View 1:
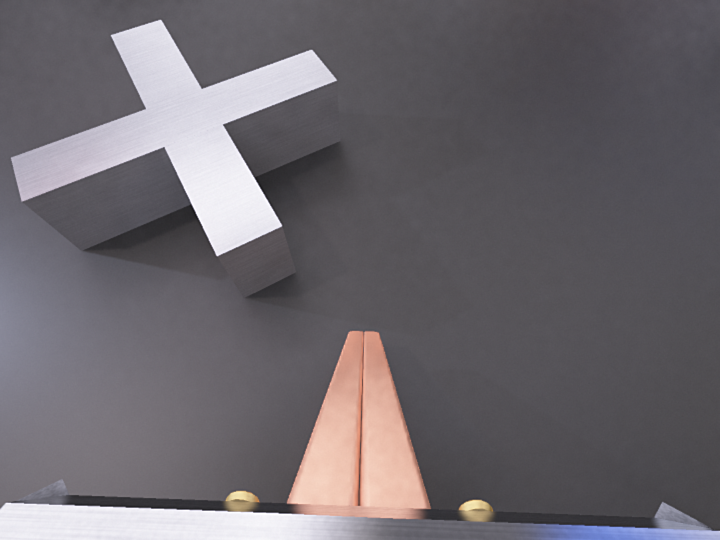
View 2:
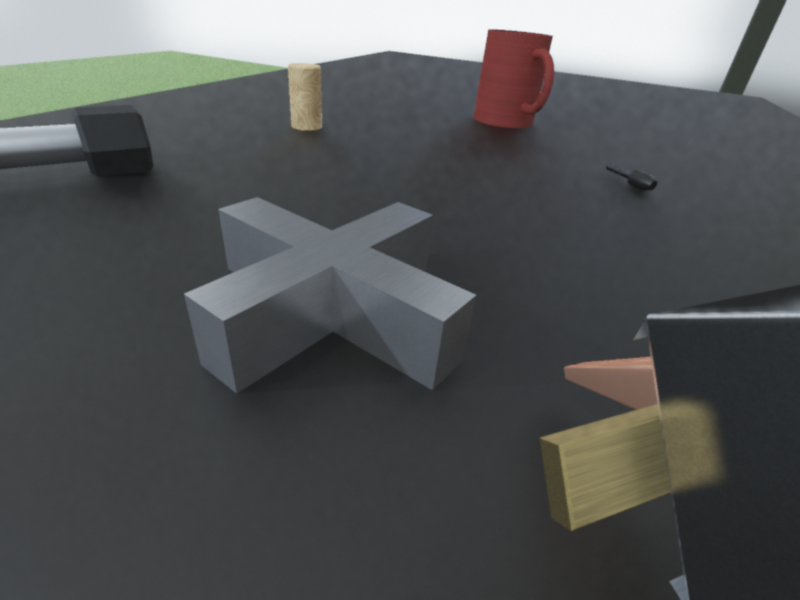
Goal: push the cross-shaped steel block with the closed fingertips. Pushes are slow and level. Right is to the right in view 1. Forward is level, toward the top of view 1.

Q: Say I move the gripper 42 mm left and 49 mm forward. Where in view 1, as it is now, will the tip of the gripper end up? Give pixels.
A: (251, 210)

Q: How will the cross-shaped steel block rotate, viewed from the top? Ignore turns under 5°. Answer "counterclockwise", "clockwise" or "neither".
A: neither

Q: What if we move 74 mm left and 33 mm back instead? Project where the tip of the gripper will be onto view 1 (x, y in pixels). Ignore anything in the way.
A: (105, 446)

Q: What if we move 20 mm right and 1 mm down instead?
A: (424, 337)
